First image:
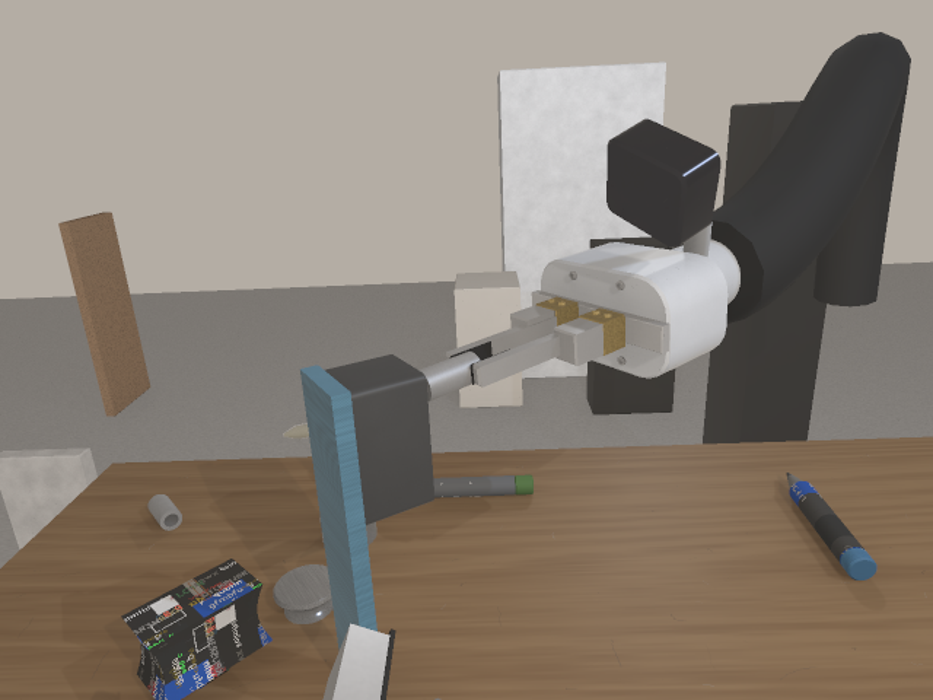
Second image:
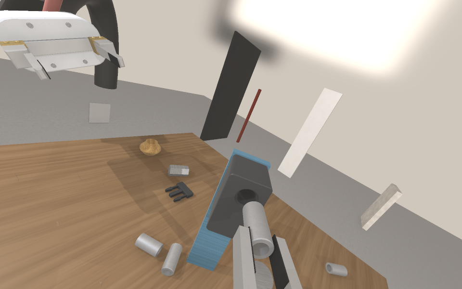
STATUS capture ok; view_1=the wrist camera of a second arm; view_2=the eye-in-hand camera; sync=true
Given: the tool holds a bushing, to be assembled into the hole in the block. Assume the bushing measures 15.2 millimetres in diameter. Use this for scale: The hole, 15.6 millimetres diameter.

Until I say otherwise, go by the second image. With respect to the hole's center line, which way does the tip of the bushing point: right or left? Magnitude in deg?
Left, 6°
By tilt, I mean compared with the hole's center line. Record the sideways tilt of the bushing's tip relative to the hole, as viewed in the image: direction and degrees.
Left, 6°
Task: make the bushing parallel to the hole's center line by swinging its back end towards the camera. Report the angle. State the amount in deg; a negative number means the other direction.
-2
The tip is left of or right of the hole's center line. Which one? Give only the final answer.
Right
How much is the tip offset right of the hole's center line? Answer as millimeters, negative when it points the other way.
5
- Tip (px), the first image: (422, 386)
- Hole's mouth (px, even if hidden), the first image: (408, 395)
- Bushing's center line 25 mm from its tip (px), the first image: (466, 369)
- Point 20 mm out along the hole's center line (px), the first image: (447, 384)
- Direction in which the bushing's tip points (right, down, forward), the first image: [-0.80, 0.30, -0.52]
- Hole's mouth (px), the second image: (246, 198)
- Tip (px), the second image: (253, 210)
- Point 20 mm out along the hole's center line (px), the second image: (246, 219)
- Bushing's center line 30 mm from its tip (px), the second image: (260, 249)
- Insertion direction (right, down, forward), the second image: [0.10, -0.36, 0.93]
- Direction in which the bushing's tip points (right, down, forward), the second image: [0.00, -0.33, 0.95]
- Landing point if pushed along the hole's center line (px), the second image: (252, 201)
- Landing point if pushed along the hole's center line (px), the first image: (403, 391)
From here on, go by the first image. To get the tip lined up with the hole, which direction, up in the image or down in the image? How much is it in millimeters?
Down, 2 mm
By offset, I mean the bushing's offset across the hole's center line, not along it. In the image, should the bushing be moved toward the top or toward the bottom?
Bottom
